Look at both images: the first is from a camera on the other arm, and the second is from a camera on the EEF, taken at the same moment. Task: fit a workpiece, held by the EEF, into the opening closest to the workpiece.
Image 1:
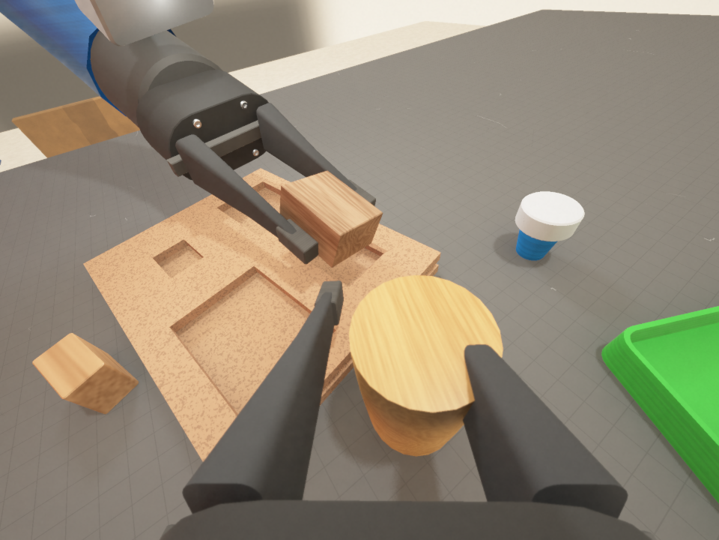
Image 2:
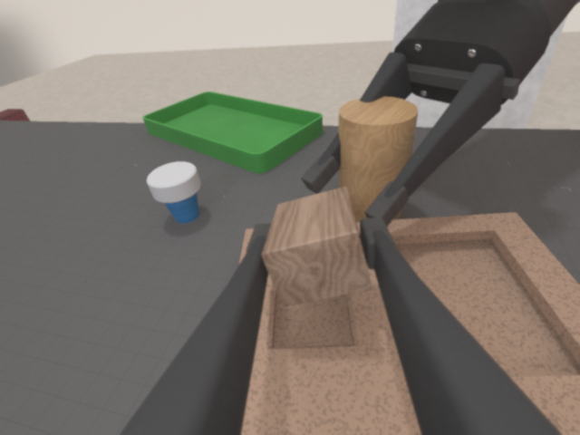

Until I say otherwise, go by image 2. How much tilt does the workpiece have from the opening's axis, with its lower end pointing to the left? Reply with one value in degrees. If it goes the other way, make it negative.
-12.5
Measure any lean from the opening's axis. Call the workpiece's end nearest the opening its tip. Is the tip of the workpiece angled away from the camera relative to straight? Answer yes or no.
no
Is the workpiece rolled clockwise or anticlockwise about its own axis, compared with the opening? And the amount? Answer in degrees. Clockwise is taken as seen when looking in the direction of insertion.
clockwise, 1.0°
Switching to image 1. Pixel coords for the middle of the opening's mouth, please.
(340, 252)
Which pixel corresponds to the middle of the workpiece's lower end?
(326, 232)
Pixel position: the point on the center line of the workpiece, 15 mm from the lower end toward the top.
(330, 213)
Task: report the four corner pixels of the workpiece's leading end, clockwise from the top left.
(280, 220), (321, 203), (370, 243), (331, 267)
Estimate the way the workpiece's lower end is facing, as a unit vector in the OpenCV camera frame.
[-0.24, 0.64, 0.73]
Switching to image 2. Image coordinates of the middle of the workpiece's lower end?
(325, 265)
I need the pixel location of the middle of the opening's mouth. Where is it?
(310, 297)
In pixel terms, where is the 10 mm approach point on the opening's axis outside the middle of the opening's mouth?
(309, 285)
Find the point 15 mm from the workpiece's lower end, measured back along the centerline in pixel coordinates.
(316, 236)
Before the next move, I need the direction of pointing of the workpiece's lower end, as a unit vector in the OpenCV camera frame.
[0.30, 0.88, 0.36]
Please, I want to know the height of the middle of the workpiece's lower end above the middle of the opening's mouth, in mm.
23.7 mm
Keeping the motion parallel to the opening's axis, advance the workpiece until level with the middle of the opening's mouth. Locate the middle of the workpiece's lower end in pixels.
(327, 297)
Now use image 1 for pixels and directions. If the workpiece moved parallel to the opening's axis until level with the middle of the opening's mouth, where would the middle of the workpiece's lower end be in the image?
(332, 258)
